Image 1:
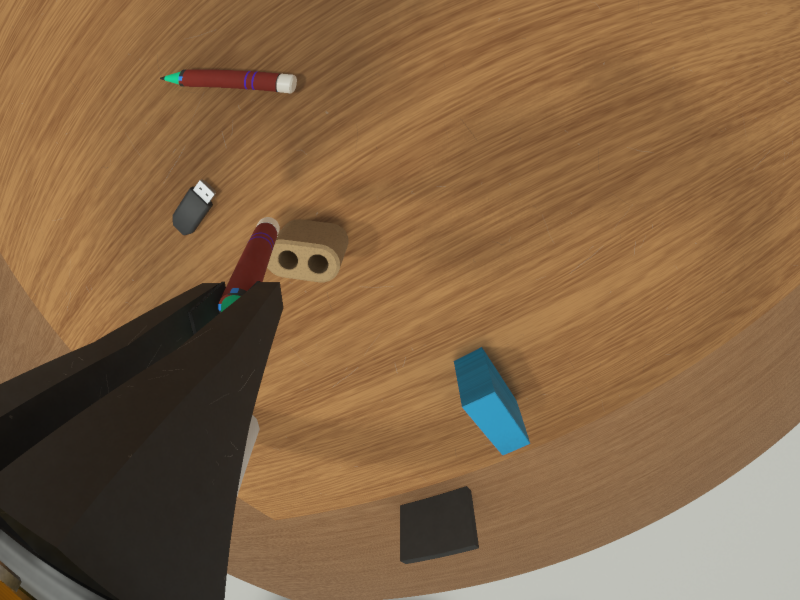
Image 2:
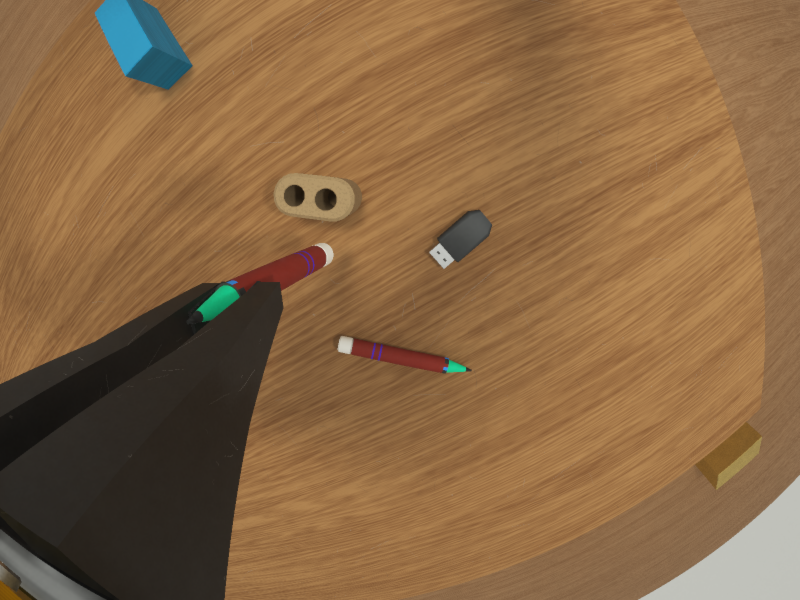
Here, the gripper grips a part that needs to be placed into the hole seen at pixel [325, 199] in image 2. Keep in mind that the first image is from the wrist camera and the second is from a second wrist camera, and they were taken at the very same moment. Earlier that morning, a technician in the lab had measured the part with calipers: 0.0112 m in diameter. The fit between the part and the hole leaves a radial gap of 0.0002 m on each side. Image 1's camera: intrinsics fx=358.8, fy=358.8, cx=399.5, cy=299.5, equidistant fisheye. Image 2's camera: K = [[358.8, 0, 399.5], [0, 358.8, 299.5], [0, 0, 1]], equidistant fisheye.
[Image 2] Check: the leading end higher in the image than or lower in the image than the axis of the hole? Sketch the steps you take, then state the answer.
Leading end at (323, 253), hole at (325, 199)
Gap along the axis ≈ 17.3 mm
Pushed straight in, it lands at (330, 247)
Its miss has a component of 48.2 px toward the bottom of the picture
Scale that way ≈ 1.9 px/mm
Offset = 48.2 / 1.9 = 25.4 mm
Answer: Lower
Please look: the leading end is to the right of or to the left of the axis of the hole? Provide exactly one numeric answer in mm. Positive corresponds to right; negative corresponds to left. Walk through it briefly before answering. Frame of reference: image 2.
Leading end at (323, 253), hole at (325, 199)
Gap along the axis ≈ 17.3 mm
Pushed straight in, it lands at (330, 247)
Its miss has a component of 3.0 px right
Scale that way ≈ 1.87 px/mm
Offset = 3.0 / 1.87 = 1.6 mm
Answer: 1.6
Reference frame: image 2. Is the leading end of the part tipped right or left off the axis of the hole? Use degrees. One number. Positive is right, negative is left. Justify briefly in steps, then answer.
Leading end at (323, 253)
50 mm back along its center line: (269, 279)
If it were straight, that would be at (294, 281)
The difference has a component of 25.4 px left
At about 2.64 px/mm, that's 25.4 / 2.64 = 9.6 mm
Its back end leans asin(9.6 / 50) = 11° that way, so its leading end points right
Answer: 11
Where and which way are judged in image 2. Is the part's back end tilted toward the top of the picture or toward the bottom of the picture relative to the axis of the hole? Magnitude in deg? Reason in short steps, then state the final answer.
Leading end at (323, 253)
50 mm back along its center line: (269, 279)
If it were straight, that would be at (294, 281)
The difference has a component of 1.1 px toward the top of the picture
At about 2.75 px/mm, that's 1.1 / 2.75 = 0.4 mm
Its back end leans asin(0.4 / 50) = 0° that way
Answer: 0°
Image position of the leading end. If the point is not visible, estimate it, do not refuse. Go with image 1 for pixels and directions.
(268, 227)
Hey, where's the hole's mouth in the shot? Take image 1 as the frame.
(287, 260)
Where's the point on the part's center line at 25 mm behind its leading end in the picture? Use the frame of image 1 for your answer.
(260, 246)
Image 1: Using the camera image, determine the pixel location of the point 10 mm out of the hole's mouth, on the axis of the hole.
(282, 268)
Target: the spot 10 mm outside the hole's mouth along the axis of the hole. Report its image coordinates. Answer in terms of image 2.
(321, 200)
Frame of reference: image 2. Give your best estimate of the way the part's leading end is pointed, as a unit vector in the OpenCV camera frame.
[0.19, -0.30, 0.93]
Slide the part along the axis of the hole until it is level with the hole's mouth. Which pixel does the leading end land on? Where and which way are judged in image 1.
(279, 216)
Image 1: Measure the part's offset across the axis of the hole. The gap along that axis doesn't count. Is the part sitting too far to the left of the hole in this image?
Yes
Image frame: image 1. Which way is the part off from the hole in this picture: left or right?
left
